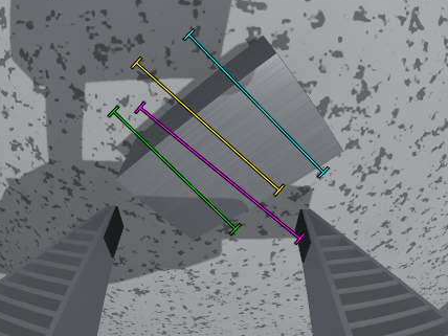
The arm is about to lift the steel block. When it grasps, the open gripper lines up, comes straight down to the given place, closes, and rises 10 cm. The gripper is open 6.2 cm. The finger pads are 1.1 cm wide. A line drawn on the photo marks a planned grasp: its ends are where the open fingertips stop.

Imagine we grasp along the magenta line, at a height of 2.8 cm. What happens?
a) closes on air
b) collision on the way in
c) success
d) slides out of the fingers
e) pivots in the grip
a
